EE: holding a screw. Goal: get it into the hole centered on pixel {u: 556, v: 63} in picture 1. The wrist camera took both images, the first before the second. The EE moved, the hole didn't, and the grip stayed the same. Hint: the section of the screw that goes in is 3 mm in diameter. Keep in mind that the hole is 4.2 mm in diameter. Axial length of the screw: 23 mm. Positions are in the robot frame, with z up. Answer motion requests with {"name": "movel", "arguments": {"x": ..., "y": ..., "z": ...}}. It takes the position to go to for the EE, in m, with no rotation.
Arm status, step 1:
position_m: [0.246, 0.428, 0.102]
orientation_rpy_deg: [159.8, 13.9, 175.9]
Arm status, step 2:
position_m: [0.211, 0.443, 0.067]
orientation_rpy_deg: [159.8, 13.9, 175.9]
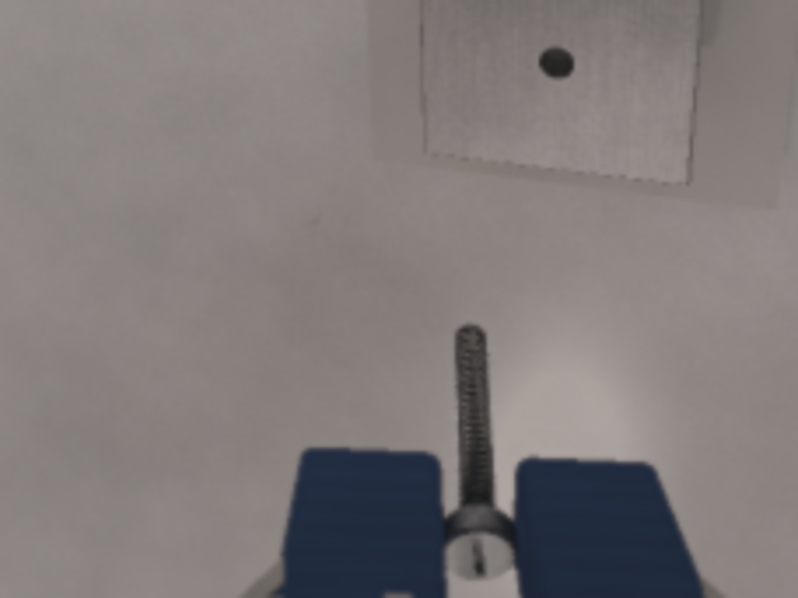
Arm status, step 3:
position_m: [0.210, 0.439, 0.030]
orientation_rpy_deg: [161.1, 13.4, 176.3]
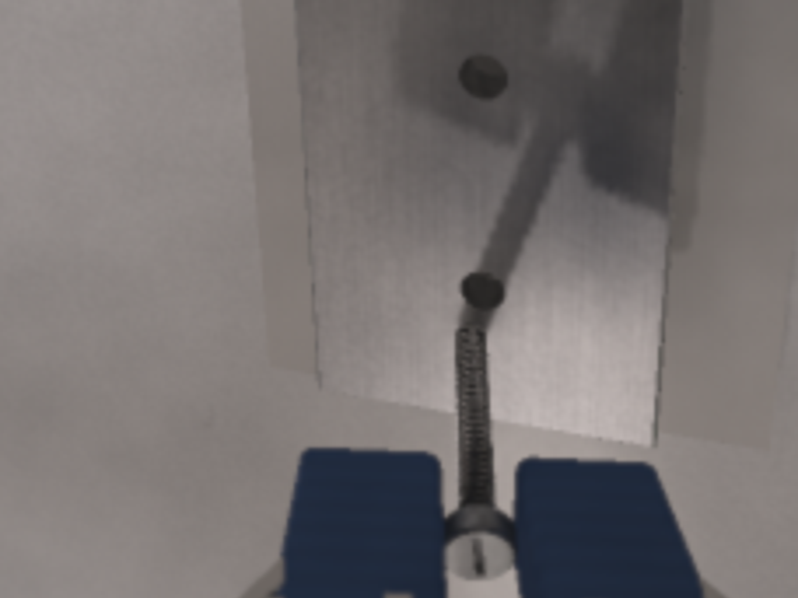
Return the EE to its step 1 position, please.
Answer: {"name": "movel", "arguments": {"x": 0.246, "y": 0.428, "z": 0.102}}
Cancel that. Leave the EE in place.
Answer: {"name": "movel", "arguments": {"x": 0.210, "y": 0.439, "z": 0.030}}
